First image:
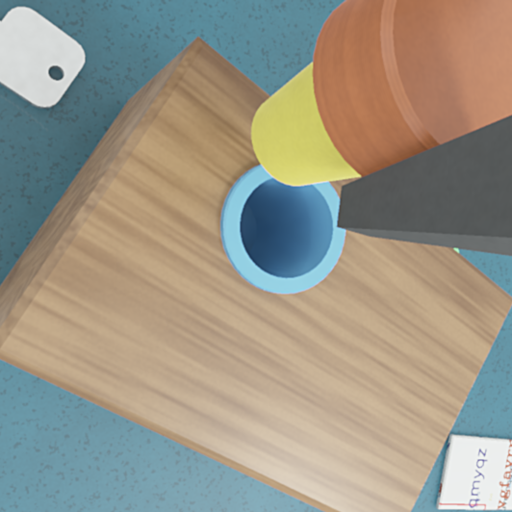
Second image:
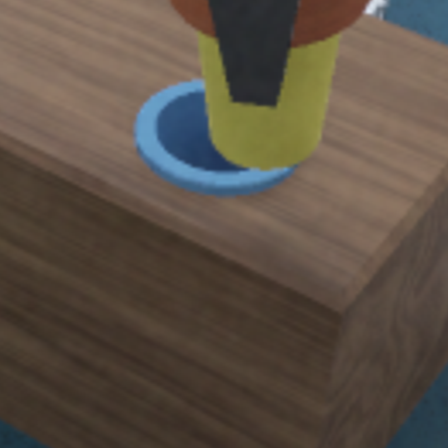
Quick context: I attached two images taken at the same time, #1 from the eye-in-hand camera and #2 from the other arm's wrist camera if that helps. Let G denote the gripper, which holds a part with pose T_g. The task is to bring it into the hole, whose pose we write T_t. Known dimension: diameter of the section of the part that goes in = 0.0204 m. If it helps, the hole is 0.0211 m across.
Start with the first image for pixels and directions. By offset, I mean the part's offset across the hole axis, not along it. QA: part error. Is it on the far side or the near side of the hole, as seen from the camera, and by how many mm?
Near side, 2.2 mm
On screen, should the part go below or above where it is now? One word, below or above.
below
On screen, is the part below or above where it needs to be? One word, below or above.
above
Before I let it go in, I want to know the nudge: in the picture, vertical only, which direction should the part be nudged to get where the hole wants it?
Down
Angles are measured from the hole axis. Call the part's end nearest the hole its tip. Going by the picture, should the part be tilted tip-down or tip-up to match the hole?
tip-up
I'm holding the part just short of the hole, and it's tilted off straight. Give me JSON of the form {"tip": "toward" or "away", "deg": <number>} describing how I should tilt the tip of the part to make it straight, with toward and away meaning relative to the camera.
{"tip": "away", "deg": 7}
